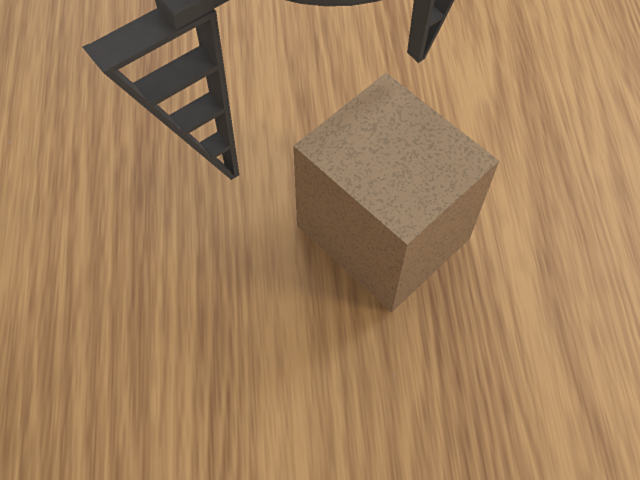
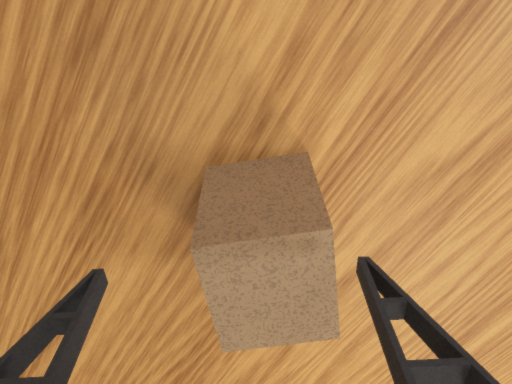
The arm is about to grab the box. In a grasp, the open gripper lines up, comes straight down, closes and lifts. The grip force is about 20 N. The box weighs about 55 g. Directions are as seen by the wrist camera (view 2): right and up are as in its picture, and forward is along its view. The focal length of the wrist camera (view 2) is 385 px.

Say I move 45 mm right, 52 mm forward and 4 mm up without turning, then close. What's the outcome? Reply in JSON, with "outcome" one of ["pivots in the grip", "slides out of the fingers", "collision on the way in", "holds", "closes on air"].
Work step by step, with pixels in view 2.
Open fingertips: [239, 245] and [420, 236]
Their height above the table: 32 mm
Way in: a finger hits the box at [228, 292].
Answer: {"outcome": "collision on the way in"}

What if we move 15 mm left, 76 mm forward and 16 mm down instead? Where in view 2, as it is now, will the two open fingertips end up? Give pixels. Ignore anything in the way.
[132, 274] and [292, 267]

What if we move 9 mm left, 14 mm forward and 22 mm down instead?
[95, 325] and [323, 315]
